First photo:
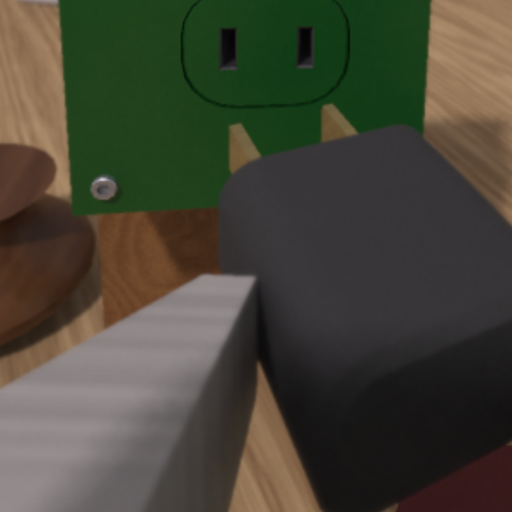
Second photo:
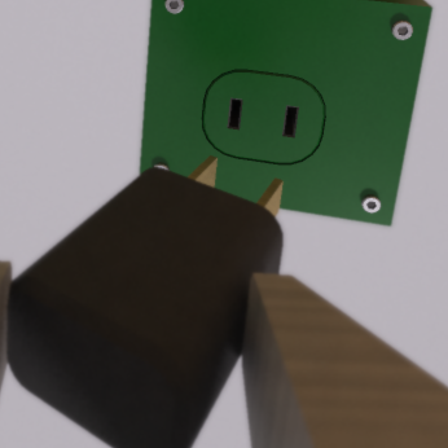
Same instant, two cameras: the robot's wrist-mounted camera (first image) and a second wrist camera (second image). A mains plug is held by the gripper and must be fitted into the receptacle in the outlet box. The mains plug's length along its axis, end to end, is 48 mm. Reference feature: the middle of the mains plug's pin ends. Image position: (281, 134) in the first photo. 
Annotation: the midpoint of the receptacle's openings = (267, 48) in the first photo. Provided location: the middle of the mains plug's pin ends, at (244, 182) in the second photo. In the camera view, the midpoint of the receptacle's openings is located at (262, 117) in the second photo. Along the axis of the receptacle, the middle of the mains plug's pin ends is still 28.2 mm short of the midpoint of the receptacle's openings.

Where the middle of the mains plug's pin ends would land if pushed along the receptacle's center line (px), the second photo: (247, 115)
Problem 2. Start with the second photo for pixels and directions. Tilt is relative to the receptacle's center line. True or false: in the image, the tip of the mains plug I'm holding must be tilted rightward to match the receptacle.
False
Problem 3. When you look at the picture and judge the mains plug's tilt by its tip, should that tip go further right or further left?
The tip should go further left.
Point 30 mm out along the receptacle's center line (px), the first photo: (254, 141)
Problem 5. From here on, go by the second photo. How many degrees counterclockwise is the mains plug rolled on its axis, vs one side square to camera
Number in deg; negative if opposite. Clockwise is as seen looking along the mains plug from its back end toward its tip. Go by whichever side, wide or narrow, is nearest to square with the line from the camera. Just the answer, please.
+27.6
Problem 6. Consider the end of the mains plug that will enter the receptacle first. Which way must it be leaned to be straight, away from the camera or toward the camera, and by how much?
Toward the camera, 2.0°
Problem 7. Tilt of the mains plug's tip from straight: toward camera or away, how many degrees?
Away, 2.0°
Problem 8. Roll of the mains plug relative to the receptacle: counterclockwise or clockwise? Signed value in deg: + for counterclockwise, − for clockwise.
0.0
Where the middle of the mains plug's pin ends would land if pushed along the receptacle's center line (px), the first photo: (287, 48)
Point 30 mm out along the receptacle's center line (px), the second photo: (263, 191)
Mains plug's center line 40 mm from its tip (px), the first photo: (423, 339)
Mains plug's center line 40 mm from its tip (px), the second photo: (121, 330)
